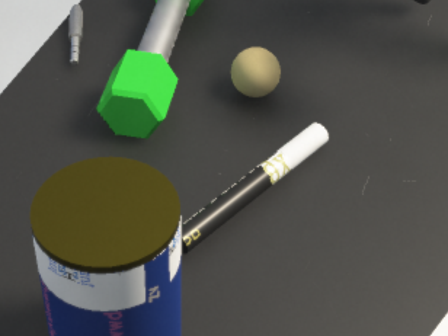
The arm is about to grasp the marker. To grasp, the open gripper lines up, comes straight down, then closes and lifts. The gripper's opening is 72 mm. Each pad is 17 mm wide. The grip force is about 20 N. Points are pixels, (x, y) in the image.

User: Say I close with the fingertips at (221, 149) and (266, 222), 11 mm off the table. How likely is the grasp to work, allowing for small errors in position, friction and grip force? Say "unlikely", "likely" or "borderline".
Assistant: borderline
